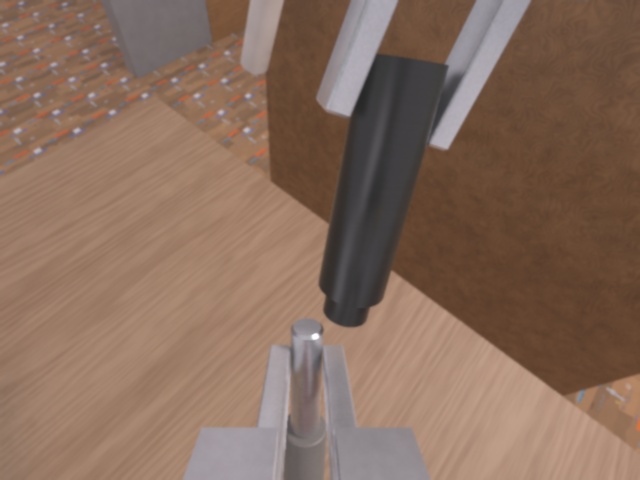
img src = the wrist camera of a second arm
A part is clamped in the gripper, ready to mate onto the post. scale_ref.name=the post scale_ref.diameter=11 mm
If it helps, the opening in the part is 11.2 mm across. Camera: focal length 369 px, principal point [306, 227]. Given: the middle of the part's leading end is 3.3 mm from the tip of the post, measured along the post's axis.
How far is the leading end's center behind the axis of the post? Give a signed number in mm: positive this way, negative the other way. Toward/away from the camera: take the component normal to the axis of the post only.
4

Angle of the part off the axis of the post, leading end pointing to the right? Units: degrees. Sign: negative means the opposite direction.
-7

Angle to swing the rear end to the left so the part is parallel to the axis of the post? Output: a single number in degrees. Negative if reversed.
7

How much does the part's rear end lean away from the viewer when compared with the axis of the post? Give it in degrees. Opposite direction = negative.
-2

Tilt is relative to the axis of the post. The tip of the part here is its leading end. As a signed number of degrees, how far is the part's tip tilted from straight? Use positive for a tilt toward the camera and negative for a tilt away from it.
-2°
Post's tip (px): [307, 326]
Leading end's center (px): [344, 312]
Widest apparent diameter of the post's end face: 28 px
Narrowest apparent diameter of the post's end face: 17 px
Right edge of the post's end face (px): [321, 327]
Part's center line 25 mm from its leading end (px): [360, 247]
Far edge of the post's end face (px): [308, 318]
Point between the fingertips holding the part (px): [382, 126]
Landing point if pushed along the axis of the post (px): [344, 321]
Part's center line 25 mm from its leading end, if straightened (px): [349, 245]
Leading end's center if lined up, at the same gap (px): [307, 318]
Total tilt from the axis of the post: 8°
